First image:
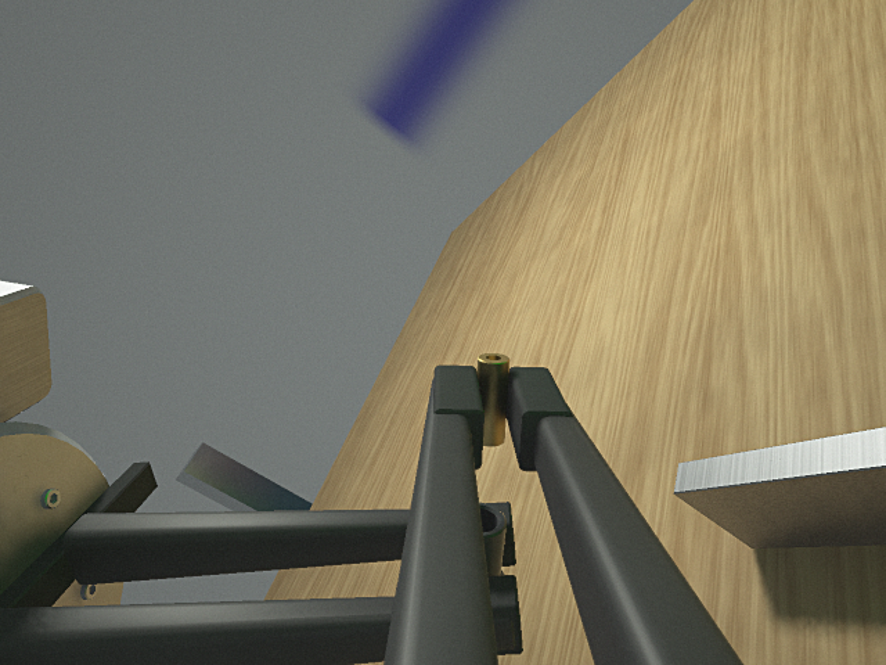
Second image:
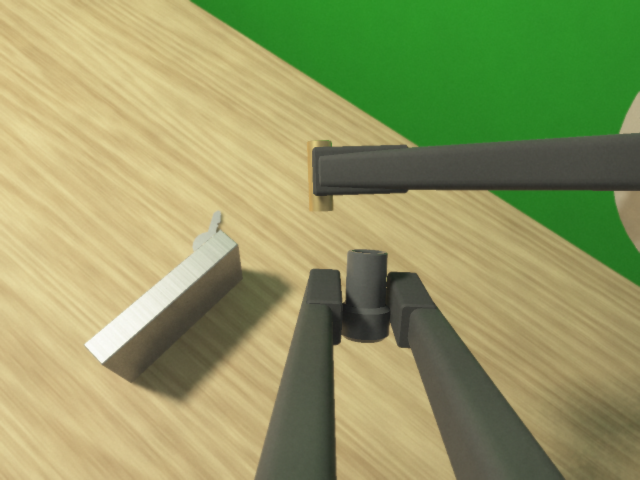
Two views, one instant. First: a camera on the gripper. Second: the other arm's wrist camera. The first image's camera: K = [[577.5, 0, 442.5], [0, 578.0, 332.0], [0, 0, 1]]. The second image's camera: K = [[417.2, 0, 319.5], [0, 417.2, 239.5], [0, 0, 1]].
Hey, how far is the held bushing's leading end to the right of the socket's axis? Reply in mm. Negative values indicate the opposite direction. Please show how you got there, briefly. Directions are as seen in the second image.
Leading end at [321, 210], socket at [367, 251]
Gap along the axis ≈ 10.6 mm
Pushed straight in, it lands at [319, 248]
Its miss has a component of 47.7 px to the left
Scale that way ≈ 3.61 px/mm
Offset = 47.7 / 3.61 = 13.2 mm
So: -13.2
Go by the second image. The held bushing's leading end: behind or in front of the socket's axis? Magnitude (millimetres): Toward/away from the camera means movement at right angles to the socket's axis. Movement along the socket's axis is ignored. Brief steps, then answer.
The second image: leading end at [321, 210], socket at [367, 251]
The first image: leading end at [489, 439], socket at [479, 518]
Let g be the gap along the axis, d the offset away from the second image's camera, and s the offset to the right in the second image
s ≈ -13.2 mm
In the second image it looks 10.5 mm out along the axis: 0.99 g + 0.11 d + 0.01 s = 10.5
In the first image it looks 0.4 mm across the axis (right is positive): 1.0 d + 0.01 s = 0.4
Solving: g = 10.7 mm, d = 0.5 mm
So: 0.5 mm behind
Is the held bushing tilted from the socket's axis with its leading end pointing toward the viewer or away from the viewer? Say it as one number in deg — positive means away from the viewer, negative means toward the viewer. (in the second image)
+2
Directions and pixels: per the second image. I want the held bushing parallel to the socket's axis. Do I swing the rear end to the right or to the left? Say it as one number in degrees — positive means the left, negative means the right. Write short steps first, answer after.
Leading end at [321, 210]
10 mm back along its center line: [320, 174]
If it were straight, that would be at [322, 174]
The difference has a component of 2.4 px to the left
At about 3.64 px/mm, that's 2.4 / 3.64 = 0.7 mm
Its rear end leans asin(0.7 / 10) = 4° that way, so its leading end points to the right
So: -4
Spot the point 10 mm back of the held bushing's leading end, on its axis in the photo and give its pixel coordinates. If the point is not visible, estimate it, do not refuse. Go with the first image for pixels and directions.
[491, 396]
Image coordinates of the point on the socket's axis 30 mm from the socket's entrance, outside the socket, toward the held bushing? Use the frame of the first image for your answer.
[492, 384]
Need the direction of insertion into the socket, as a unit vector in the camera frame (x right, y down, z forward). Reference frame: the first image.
[-0.06, 0.93, 0.35]
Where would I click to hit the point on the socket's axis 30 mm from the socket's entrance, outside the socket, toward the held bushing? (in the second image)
[372, 140]
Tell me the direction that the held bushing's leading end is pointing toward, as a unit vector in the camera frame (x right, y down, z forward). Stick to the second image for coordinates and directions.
[0.03, 0.99, 0.13]
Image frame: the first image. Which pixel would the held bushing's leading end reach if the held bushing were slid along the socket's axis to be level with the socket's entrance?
[485, 480]
